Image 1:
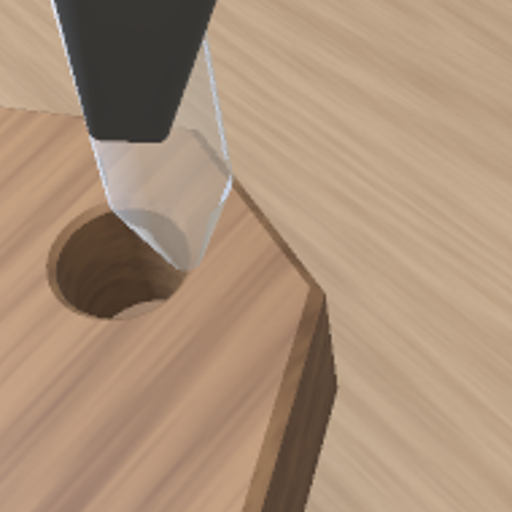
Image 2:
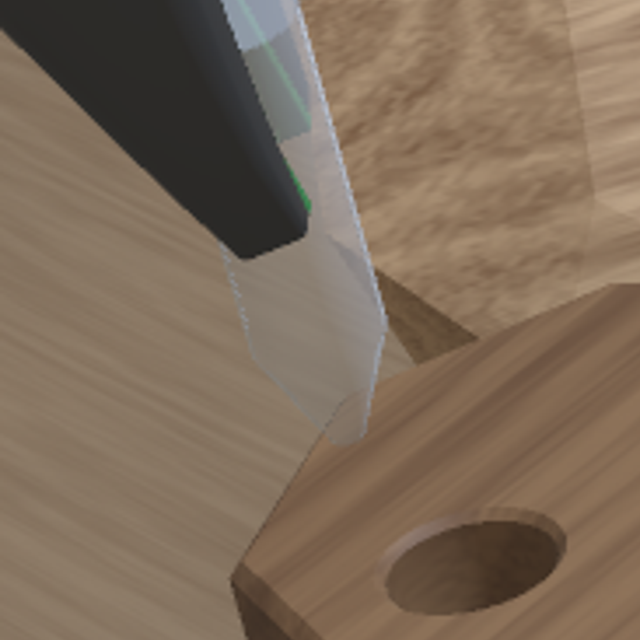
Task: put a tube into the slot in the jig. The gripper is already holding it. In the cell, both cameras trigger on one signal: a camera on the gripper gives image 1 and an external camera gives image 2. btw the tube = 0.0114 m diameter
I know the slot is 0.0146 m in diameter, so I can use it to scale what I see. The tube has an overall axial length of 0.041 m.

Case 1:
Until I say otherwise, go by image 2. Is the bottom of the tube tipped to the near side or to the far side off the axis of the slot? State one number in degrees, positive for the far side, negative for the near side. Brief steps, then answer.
If it were straight, the tube would be seen about 61° from end-on
It's seen about 57° from end-on
Its rear end leans 61 - 57 = 4° to the near side, so its bottom points to the far side
Final answer: 4

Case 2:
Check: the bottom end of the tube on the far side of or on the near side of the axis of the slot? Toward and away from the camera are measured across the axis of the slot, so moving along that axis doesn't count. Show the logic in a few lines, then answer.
Image 2: bottom at (347, 435), slot at (470, 560)
Image 1: bottom at (186, 259), slot at (121, 256)
Let g be the gap along the axis, d the offset away from image 2's camera, and s the offset to the right in image 2
s ≈ -7.2 mm
In image 2 it looks 12.5 mm out along the axis: 0.86 g + 0.51 d + 0.01 s = 12.5
In image 1 it looks -2.2 mm out along the axis: 0.64 g - 0.76 d + 0.11 s = -2.2
Solving: g = 9.0 mm, d = 9.4 mm
Final answer: Far side

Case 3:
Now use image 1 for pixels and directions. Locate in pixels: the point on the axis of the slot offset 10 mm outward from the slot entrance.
(100, 196)

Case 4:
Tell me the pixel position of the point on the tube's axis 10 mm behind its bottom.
(169, 185)

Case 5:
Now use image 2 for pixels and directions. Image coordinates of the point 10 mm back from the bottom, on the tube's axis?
(319, 338)

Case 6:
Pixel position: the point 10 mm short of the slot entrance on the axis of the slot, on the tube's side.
(444, 458)

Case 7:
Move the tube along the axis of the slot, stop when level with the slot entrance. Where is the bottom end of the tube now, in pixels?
(371, 526)

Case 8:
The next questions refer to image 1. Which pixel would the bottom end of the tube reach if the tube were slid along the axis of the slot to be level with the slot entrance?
(201, 313)

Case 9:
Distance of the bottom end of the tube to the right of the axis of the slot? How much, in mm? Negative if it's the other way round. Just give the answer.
6.2

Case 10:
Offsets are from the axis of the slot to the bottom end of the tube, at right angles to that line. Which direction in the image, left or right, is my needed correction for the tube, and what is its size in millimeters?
Left, 6.2 mm
